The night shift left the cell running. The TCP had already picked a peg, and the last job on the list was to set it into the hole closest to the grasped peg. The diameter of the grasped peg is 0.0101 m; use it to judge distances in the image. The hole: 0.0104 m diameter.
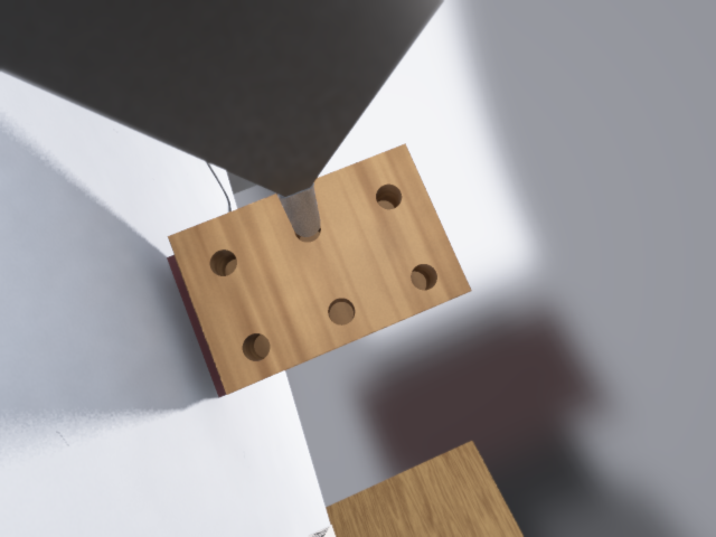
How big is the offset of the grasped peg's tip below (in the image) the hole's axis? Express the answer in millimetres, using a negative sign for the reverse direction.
1.6
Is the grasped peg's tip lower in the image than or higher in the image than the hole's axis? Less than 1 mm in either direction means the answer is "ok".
lower
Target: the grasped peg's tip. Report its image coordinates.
(306, 223)
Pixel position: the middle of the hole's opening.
(307, 229)
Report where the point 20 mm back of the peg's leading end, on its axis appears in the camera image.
(301, 208)
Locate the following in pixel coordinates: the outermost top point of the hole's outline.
(307, 216)
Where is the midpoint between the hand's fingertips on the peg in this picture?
(277, 143)
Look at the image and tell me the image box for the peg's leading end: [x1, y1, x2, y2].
[292, 209, 320, 237]
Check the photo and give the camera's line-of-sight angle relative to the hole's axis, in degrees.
13°
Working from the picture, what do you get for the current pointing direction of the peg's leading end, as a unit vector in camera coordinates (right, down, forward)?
[-0.03, 0.13, 0.99]
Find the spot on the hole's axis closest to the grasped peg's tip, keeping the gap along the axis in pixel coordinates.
(303, 218)
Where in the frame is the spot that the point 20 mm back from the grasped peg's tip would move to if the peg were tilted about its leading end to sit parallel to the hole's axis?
(301, 208)
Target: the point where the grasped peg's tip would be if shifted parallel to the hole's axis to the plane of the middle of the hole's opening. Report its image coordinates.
(309, 233)
